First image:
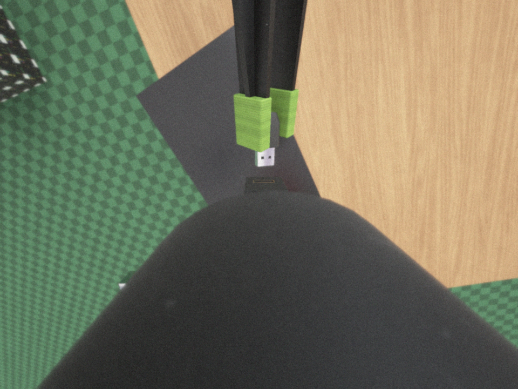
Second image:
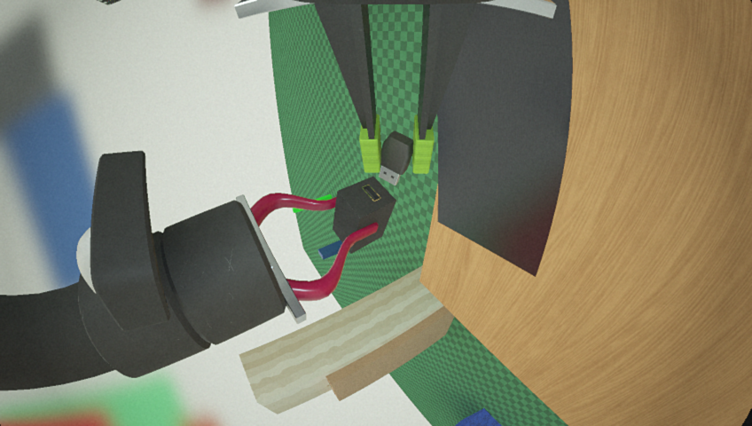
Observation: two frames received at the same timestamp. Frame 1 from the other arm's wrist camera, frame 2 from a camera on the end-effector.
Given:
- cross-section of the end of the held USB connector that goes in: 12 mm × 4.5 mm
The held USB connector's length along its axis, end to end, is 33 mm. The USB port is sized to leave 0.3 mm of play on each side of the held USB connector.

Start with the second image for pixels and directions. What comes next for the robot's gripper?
Twist the held USB connector 22 deg clockwise, as seen from its tail end. Shift the held USB connector 7.7 mm to the left and 7.8 mm nearer to the camera. Then push it straight in.

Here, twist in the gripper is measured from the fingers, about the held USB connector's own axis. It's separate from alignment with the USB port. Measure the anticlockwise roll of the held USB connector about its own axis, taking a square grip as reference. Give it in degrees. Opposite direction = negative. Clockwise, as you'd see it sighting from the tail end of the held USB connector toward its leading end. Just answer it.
-26
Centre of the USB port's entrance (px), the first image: (263, 181)
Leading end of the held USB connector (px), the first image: (264, 165)
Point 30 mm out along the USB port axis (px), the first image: (264, 131)
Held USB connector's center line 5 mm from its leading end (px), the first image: (264, 157)
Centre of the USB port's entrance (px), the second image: (371, 192)
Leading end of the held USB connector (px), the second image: (388, 179)
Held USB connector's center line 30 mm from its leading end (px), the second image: (400, 142)
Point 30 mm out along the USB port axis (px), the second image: (381, 156)
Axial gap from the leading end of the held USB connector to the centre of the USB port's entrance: 7.9 mm
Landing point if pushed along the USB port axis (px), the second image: (385, 188)
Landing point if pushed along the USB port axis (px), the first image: (264, 176)

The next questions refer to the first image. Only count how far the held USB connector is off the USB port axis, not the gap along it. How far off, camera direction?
10.9 mm too far from the camera.

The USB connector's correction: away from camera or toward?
Toward the camera.
